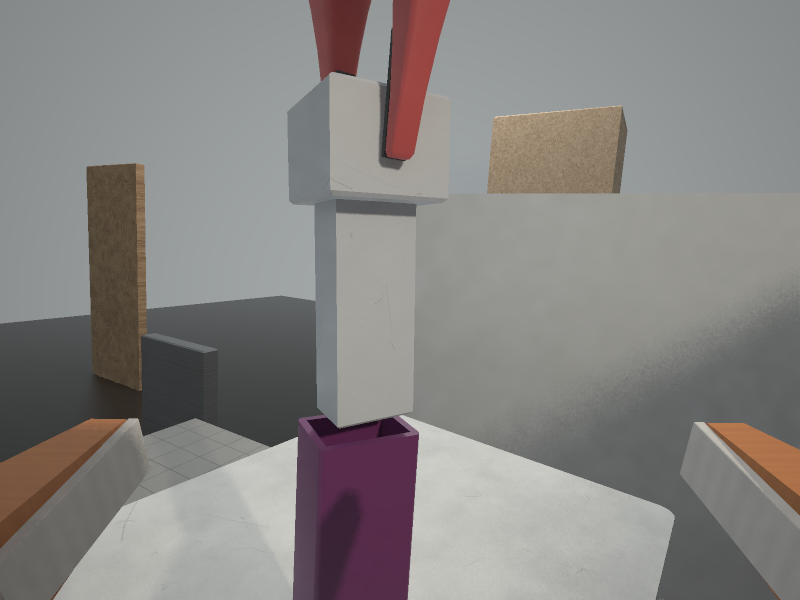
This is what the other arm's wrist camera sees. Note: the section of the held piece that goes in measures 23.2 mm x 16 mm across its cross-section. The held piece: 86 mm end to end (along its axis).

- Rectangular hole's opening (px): (357, 426)
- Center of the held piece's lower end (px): (364, 412)
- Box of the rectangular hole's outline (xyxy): [306, 409, 410, 446]
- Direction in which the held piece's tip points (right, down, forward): [-0.01, 0.99, 0.13]
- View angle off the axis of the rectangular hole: 66.5°
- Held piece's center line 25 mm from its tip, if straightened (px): (369, 327)
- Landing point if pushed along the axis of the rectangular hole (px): (363, 426)
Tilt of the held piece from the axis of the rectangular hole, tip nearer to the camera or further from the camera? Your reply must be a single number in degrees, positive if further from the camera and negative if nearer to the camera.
-0.2
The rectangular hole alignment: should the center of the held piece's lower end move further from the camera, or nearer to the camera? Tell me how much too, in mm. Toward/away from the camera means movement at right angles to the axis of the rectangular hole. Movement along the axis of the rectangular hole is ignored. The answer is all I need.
0 mm
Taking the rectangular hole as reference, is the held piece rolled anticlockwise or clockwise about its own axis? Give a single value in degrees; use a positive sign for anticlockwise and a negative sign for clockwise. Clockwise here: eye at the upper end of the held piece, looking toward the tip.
1.9
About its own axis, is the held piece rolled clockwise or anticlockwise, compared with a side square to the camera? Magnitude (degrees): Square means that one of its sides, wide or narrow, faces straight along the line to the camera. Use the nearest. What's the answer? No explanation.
Anticlockwise, 25.4°
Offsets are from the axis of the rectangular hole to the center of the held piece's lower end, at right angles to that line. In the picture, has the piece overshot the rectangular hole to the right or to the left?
It has overshot to the right.
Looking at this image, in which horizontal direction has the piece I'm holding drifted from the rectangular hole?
To the right.
